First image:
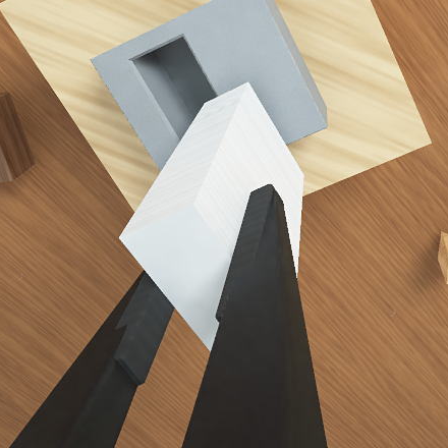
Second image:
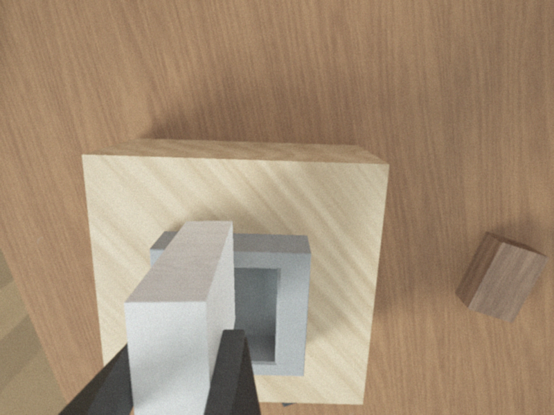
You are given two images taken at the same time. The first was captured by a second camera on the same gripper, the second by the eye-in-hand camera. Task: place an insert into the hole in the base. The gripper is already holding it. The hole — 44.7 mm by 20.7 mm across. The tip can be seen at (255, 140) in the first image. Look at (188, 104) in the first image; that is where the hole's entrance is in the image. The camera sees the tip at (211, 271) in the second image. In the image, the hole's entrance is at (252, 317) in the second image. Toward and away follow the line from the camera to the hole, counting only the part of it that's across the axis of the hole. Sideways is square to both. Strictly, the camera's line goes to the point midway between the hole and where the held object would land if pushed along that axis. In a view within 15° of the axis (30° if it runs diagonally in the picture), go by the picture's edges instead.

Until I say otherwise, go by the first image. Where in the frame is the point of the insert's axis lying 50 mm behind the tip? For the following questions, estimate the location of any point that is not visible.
(228, 234)

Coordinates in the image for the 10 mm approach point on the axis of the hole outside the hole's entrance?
(179, 114)

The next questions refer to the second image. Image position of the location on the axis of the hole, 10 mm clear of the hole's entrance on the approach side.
(250, 331)

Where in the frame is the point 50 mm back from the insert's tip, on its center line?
(186, 340)

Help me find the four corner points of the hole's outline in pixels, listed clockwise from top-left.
(227, 268), (278, 269), (275, 363), (227, 362)

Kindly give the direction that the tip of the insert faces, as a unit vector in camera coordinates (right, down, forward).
[-0.03, -0.22, 0.97]

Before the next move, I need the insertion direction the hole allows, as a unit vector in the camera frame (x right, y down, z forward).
[0.00, -0.27, 0.96]

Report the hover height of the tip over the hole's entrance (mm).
2.6 mm

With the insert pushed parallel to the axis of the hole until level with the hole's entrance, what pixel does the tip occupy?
(212, 268)

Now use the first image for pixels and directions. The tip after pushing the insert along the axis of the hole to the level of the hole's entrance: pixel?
(256, 137)

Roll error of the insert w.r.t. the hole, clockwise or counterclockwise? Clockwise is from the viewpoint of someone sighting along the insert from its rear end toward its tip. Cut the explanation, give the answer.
counterclockwise

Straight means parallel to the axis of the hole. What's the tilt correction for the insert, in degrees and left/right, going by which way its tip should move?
2° right

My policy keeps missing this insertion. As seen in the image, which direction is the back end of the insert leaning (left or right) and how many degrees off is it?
Right, 2 degrees

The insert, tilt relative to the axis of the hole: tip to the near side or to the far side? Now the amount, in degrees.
near side, 3°

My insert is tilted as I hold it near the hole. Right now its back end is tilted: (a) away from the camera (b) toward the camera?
a

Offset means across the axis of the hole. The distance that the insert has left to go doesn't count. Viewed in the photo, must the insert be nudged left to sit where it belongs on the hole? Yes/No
Yes

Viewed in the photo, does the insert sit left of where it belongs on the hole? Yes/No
No
